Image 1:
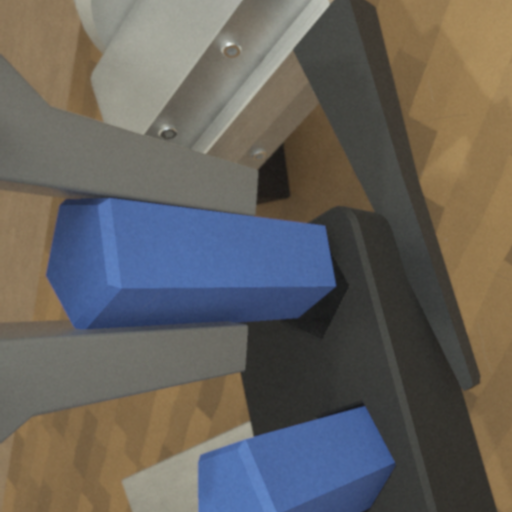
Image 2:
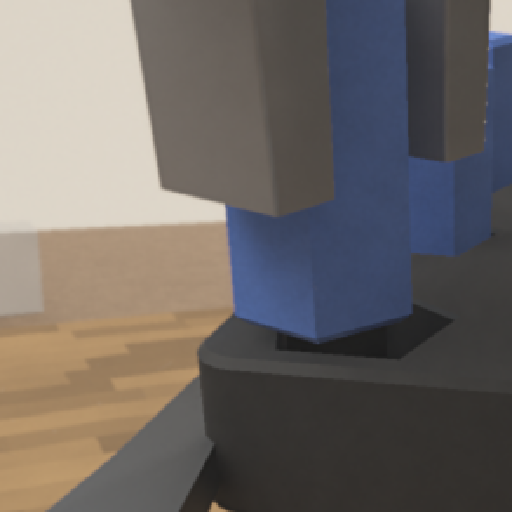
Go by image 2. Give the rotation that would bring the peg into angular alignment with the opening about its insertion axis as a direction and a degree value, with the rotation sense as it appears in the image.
anticlockwise 25 deg

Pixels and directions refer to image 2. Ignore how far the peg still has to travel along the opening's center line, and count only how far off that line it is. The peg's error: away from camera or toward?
Toward the camera.

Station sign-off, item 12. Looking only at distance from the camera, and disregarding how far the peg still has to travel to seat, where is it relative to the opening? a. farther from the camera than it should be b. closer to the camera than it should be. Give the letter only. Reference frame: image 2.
b

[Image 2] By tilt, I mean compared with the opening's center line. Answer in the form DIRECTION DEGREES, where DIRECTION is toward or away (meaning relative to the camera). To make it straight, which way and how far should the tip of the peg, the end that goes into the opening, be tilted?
away 2

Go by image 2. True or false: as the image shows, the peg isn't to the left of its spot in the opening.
False

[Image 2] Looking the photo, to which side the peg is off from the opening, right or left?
Left

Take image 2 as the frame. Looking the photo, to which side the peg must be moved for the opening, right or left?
Right
